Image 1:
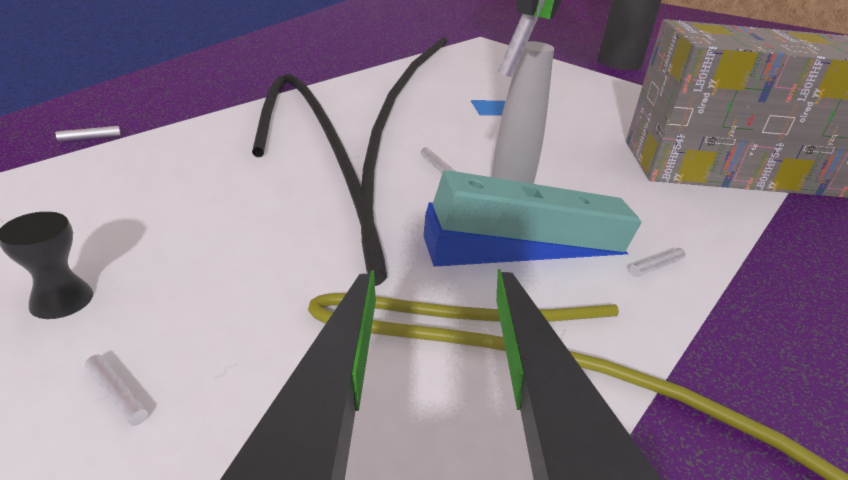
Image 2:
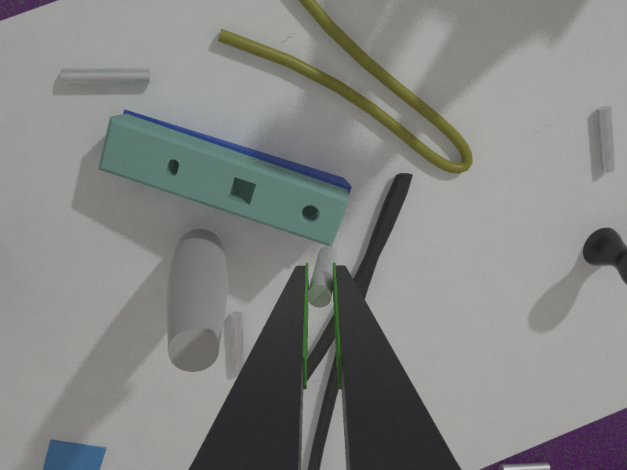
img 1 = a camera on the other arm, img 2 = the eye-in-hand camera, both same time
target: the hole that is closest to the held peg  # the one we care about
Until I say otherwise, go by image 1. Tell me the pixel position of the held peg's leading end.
(504, 73)
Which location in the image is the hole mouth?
(476, 183)
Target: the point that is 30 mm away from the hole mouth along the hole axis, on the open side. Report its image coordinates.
(499, 122)
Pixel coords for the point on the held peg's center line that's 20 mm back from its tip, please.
(526, 24)
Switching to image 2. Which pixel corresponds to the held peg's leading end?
(327, 255)
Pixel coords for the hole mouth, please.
(309, 214)
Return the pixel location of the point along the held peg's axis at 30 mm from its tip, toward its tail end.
(320, 292)
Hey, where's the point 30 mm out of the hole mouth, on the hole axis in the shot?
(308, 235)
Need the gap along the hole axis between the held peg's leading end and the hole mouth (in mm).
50.8 mm
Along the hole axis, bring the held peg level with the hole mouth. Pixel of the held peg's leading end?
(325, 214)
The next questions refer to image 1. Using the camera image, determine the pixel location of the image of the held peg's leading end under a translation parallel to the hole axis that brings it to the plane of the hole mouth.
(465, 184)
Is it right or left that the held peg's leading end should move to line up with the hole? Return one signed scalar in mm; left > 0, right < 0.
-4.5
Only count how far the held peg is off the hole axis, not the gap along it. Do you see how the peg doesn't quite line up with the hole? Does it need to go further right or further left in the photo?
It needs to go further right.
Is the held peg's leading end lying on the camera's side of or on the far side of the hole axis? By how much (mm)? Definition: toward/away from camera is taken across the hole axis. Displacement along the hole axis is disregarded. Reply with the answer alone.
Camera's side, 4.1 mm
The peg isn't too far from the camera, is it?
No, it isn't.
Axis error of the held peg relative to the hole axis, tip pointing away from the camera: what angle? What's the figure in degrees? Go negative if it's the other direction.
-3
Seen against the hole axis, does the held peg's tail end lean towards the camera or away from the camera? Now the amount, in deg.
Away, 3 degrees
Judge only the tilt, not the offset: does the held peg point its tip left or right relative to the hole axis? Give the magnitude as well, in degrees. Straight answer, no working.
Left, 4 degrees
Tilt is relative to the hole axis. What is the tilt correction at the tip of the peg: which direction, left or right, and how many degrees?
Right, 4°
